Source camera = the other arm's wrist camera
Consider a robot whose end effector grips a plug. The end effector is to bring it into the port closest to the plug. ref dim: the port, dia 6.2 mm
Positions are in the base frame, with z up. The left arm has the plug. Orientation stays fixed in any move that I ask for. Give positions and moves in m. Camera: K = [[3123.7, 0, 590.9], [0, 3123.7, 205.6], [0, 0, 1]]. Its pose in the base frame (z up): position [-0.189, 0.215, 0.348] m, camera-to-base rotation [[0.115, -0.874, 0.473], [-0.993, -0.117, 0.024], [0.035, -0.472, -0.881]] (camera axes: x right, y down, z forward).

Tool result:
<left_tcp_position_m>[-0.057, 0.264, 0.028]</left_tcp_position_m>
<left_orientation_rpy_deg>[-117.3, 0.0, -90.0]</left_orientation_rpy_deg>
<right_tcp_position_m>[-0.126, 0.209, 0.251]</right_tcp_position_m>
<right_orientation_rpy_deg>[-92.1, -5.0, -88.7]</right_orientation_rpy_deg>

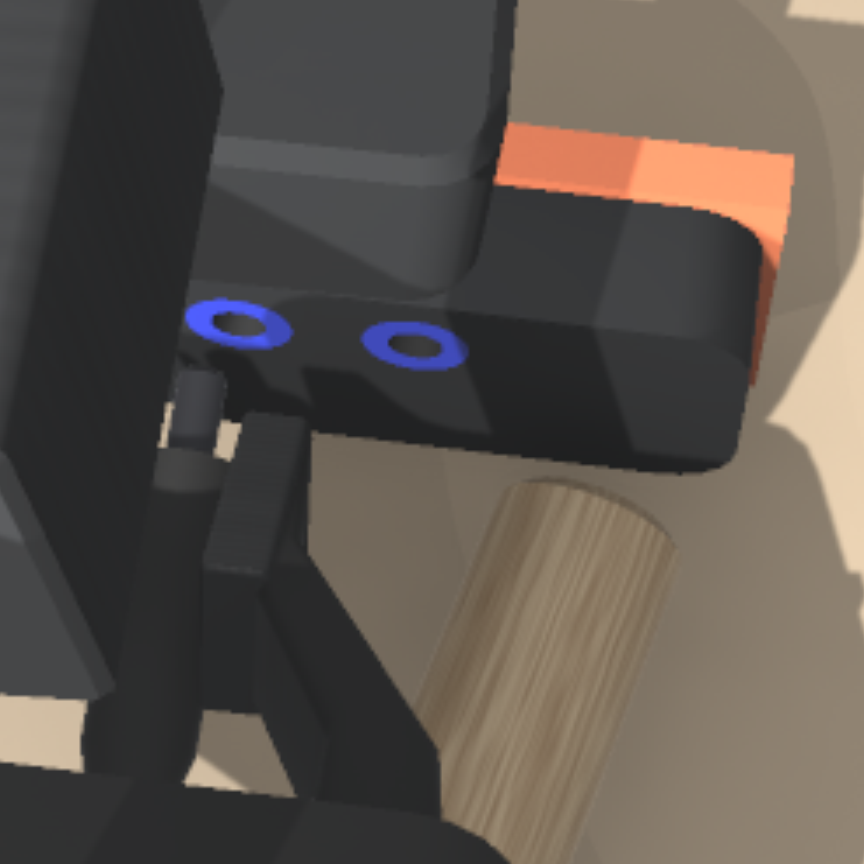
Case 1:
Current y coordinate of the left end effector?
0.264

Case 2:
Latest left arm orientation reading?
[-117.3, 0.0, -90.0]
